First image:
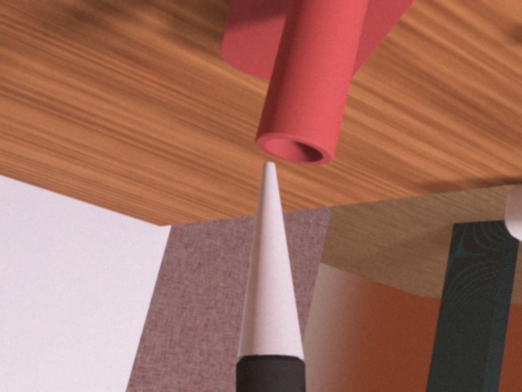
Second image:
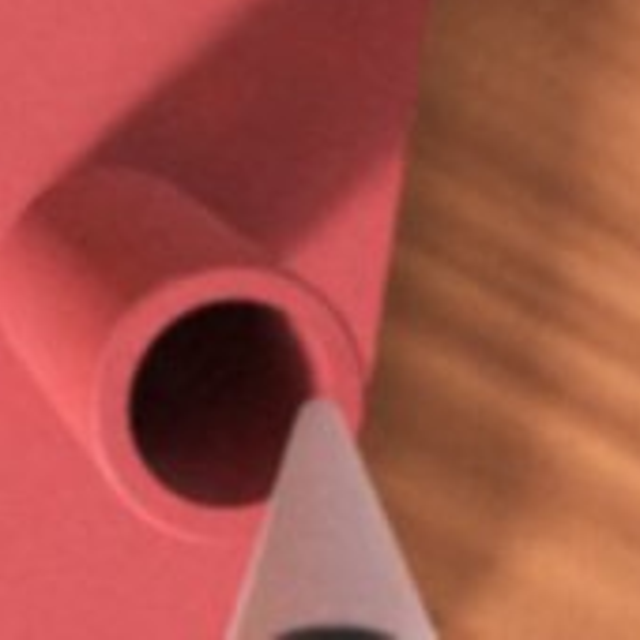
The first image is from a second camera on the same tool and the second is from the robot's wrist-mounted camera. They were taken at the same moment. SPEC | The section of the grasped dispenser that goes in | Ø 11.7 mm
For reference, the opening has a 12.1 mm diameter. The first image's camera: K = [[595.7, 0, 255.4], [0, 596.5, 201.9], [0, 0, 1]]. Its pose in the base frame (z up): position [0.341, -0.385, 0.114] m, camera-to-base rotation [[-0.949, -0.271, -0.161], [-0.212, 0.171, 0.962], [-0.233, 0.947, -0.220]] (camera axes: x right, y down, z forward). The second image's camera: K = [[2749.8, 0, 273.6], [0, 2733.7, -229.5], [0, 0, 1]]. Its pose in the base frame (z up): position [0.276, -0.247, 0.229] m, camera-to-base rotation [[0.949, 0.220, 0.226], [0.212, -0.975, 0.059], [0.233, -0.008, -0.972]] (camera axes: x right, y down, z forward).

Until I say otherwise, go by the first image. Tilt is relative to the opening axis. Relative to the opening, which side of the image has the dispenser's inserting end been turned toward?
Left
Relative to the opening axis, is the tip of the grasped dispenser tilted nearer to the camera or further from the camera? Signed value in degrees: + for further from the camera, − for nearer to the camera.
9.3
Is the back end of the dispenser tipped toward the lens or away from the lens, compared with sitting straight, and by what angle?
Toward the lens, 9.3°
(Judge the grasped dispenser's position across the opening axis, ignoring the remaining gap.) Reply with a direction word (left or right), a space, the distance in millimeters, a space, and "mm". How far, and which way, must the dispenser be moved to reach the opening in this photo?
right 4 mm
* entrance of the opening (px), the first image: (293,151)
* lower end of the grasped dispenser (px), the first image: (268,164)
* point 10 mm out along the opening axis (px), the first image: (282,198)
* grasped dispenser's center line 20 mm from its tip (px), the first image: (269,261)
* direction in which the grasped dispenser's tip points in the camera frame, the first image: [0.00, -0.93, 0.37]
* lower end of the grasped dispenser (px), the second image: (320,418)
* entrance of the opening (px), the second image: (231,403)
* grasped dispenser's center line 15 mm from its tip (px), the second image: (325,530)
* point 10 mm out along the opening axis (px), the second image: (272,444)
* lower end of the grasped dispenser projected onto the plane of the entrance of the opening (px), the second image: (302,403)
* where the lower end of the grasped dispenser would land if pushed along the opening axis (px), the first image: (273,146)
